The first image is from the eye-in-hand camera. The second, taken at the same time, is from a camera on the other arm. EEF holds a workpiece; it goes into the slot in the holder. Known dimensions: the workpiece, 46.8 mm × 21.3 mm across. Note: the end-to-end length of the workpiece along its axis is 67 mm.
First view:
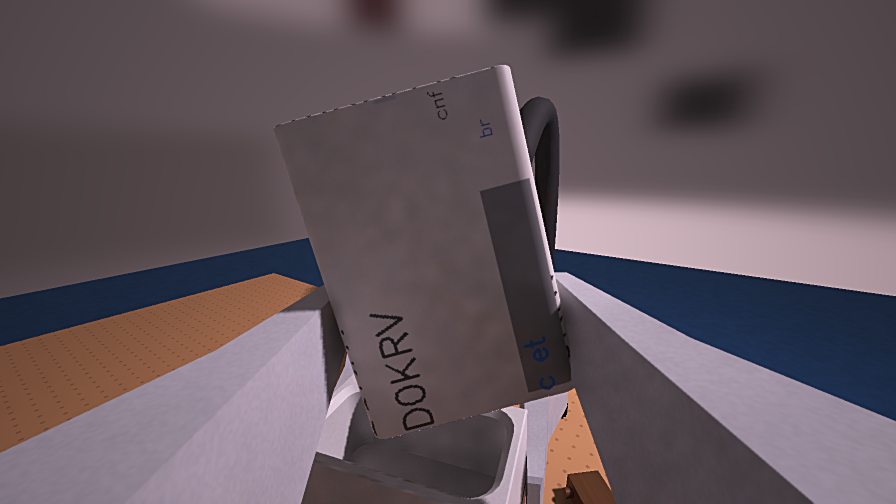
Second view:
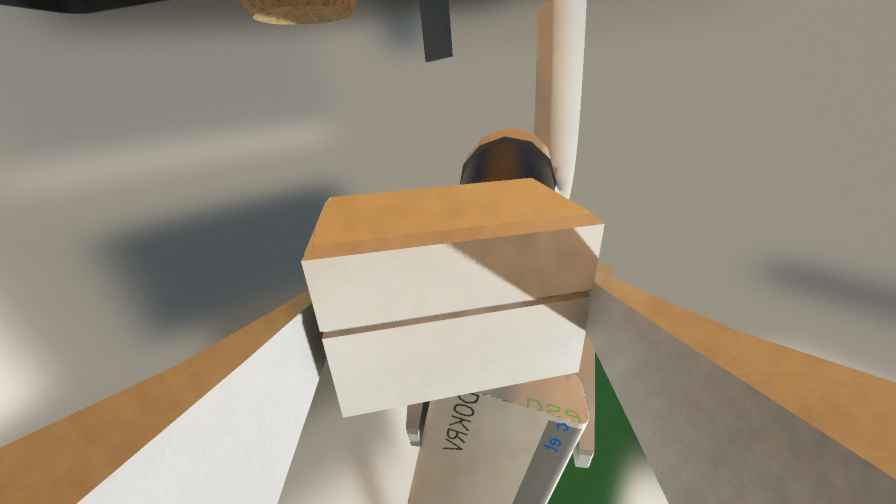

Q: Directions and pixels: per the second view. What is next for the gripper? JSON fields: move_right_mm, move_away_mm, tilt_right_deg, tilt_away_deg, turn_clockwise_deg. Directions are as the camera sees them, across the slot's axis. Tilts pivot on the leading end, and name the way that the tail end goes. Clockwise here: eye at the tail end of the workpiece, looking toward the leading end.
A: {"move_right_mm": -17.9, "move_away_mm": -5.0, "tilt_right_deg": 13, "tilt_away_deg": 4, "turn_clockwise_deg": 23}
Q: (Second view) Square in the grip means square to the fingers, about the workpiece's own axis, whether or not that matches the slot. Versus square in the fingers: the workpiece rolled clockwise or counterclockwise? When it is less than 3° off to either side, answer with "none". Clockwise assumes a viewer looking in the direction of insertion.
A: none
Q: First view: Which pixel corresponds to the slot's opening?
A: (407, 427)
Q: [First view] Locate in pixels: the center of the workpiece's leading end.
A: (471, 388)
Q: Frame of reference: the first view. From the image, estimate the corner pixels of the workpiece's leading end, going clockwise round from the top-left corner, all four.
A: (385, 388), (550, 345), (583, 388), (371, 443)
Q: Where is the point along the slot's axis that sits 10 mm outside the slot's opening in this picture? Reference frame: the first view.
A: (405, 395)
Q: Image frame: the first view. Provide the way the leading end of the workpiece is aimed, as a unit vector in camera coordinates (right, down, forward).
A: [0.25, 0.95, 0.16]
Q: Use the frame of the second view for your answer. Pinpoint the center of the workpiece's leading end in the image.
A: (511, 376)
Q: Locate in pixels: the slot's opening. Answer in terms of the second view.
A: (453, 347)
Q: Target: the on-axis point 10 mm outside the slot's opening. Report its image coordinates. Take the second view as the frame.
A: (454, 372)
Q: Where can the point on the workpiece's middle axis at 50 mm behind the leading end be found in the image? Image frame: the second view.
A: (477, 474)
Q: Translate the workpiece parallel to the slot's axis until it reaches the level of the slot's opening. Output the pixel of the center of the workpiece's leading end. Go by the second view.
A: (513, 338)
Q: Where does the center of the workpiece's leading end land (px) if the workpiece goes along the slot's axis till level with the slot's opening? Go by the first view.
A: (473, 442)
